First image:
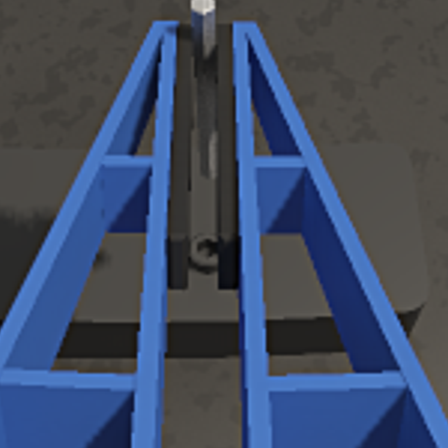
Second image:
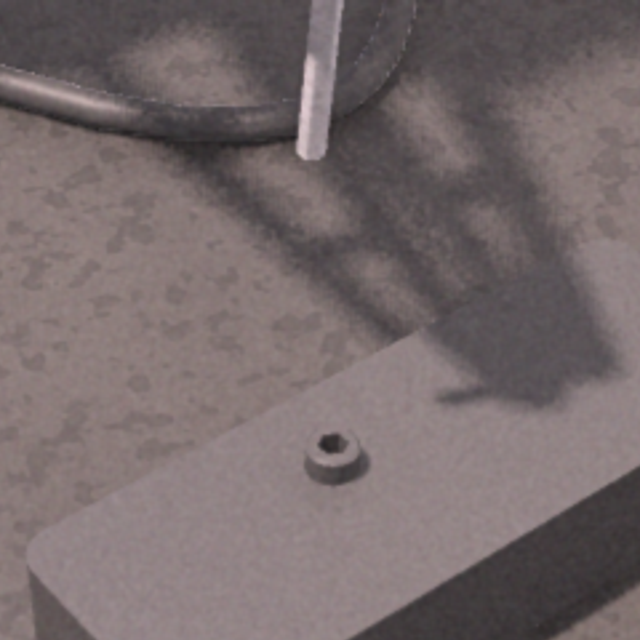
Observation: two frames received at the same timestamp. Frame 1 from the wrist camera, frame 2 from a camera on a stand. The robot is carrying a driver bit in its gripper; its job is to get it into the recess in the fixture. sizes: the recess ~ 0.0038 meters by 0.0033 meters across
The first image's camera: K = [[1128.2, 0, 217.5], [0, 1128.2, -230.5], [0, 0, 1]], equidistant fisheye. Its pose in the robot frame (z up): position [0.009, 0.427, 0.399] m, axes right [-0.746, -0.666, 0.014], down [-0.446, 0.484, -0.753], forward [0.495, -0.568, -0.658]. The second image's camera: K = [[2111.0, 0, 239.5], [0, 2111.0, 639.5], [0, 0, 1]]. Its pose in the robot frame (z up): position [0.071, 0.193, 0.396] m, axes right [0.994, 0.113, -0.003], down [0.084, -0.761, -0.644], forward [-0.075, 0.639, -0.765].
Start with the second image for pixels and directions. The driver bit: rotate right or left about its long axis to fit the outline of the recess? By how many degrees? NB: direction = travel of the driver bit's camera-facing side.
Unclear from this view: probably between 15° left and 19° right. A closer look or another angle would help.
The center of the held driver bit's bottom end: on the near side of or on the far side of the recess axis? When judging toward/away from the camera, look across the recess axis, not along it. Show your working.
The second image: leading end at (311,153), recess at (333,443)
The first image: leading end at (210,171), recess at (207,248)
Let g be the gap along the axis, d the offset away from the second image's camera, and s the offset to the right in the second image
s ≈ -3.5 mm
In the second image it looks 29.7 mm out along the axis: 0.71 g + 0.7 d + 0.01 s = 29.7
In the first image it looks 10.7 mm out along the axis: 0.42 g - 0.72 d + 0.55 s = 10.7
Solving: g = 37.6 mm, d = 4.4 mm
Final answer: far side
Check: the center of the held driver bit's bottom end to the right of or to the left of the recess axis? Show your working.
Leading end at (311,153), recess at (333,443)
Gap along the axis ≈ 37.6 mm
Pushed straight in, it lands at (303,417)
Its miss has a component of 30.2 px left
Scale that way ≈ 8.63 px/mm
Offset = 30.2 / 8.63 = 3.5 mm
Final answer: left
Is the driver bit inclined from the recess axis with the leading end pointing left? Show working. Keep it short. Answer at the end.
Leading end at (311,153)
10 mm back along its center line: (319,72)
If it were straight, that would be at (313,70)
The difference has a component of 6.4 px right
At about 10.07 px/mm, that's 6.4 / 10.07 = 0.6 mm
Its top leans asin(0.6 / 10) = 3° that way, so its leading end points left
Final answer: yes
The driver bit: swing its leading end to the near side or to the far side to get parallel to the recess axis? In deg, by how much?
2° to the near side
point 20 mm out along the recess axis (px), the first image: (208,194)
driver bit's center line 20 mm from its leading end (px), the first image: (206,85)
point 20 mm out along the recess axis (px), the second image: (338,311)
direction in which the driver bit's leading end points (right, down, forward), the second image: [-0.06, 0.62, 0.78]
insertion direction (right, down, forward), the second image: [0.00, 0.64, 0.77]
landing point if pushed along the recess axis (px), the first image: (208,277)
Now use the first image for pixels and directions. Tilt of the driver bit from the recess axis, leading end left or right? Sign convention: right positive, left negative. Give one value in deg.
2
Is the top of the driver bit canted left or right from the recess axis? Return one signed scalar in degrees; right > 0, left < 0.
-2
